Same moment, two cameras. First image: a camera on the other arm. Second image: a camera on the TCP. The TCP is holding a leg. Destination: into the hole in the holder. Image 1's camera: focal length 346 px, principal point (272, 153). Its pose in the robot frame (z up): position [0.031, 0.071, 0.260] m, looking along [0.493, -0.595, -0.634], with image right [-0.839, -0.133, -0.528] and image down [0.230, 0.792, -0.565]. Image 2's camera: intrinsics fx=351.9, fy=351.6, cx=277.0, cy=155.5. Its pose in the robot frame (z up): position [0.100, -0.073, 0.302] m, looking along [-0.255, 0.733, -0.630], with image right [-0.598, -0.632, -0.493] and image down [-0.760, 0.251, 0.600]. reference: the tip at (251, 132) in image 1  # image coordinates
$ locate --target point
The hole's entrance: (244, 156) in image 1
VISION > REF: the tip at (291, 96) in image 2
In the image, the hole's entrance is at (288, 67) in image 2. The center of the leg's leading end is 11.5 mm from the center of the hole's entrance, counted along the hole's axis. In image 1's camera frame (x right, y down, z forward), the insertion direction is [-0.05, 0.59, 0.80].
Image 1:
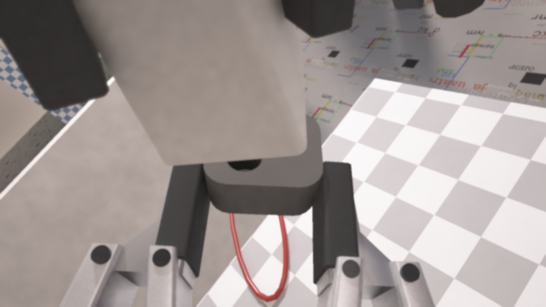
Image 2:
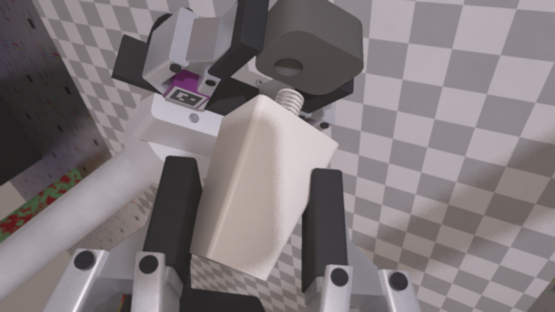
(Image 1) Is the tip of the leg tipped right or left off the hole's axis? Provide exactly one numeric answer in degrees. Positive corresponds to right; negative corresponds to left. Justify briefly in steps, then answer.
Tip at (251, 132)
30 mm back along its center line: (214, 53)
If it were straight, that would be at (251, 36)
The difference has a component of 37.6 px left
At about 5.08 px/mm, that's 37.6 / 5.08 = 7.4 mm
Its back end leans asin(7.4 / 30) = 14° that way, so its tip points right
Final answer: +14
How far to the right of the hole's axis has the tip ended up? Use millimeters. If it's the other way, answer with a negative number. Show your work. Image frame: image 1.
Tip at (251, 132), hole at (244, 156)
Gap along the axis ≈ 11.5 mm
Pushed straight in, it lands at (251, 157)
Its miss has a component of 7.0 px right
Scale that way ≈ 3.38 px/mm
Offset = 7.0 / 3.38 = 2.1 mm
Final answer: +2.1
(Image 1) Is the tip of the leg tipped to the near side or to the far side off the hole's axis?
Far side
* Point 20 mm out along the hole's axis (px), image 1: (243, 109)
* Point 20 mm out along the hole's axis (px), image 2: (285, 115)
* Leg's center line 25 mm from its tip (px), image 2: (267, 157)
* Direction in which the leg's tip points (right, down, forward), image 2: [0.33, -0.87, 0.35]
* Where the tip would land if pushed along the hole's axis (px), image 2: (292, 69)
